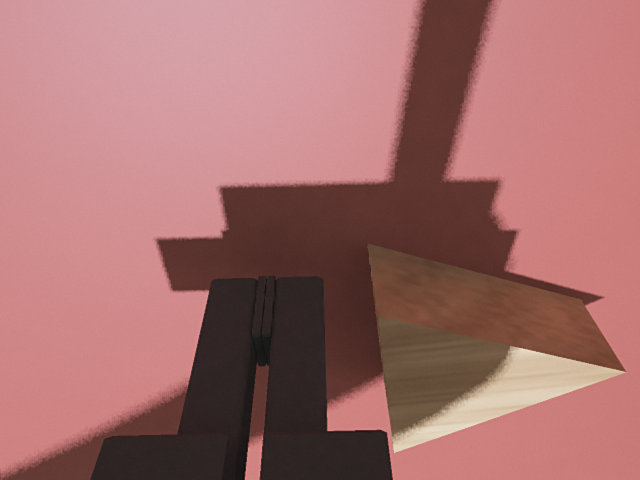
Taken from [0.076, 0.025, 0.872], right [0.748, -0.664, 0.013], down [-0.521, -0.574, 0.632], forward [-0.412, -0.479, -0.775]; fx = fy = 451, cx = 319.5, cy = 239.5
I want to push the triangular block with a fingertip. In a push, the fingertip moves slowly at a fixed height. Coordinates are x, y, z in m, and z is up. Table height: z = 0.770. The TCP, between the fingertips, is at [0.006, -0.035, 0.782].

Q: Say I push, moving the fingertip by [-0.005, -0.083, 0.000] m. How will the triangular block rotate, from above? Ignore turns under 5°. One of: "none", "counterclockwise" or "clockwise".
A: counterclockwise

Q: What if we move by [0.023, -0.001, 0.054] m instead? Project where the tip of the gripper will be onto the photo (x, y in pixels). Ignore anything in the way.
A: [347, 460]
